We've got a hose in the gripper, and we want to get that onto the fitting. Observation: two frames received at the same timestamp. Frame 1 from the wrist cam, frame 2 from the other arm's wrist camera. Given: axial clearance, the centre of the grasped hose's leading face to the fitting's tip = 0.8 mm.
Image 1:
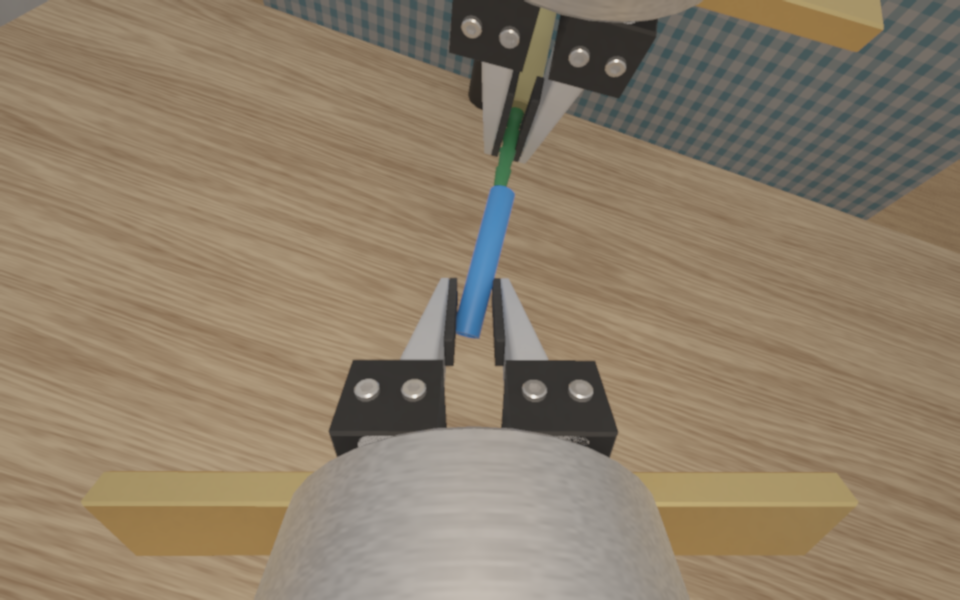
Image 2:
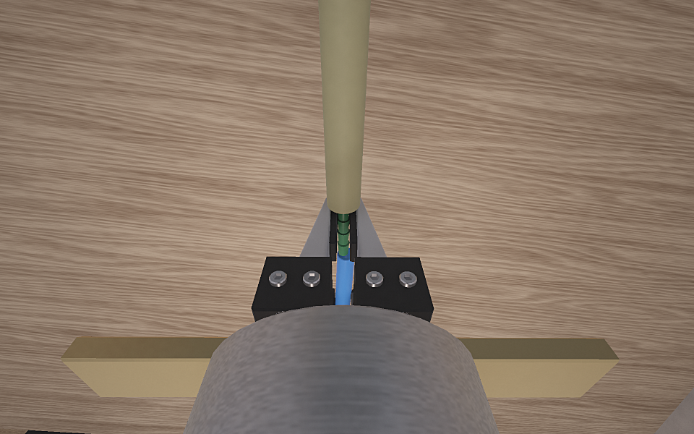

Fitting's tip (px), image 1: (499, 188)
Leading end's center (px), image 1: (502, 192)
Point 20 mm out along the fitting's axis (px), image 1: (487, 245)
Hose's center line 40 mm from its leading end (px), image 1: (472, 308)
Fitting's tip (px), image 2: (343, 252)
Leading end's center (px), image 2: (346, 253)
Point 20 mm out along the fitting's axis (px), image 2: (343, 278)
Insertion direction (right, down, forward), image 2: [0.01, -0.74, -0.67]
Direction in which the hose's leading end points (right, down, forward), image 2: [0.05, -0.75, -0.66]
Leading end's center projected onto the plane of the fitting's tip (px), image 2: (346, 252)
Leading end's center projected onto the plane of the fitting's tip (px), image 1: (503, 189)
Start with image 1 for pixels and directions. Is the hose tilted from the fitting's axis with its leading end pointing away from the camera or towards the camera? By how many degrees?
Away, 1 degree
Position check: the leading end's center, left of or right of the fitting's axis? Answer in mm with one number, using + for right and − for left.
+1
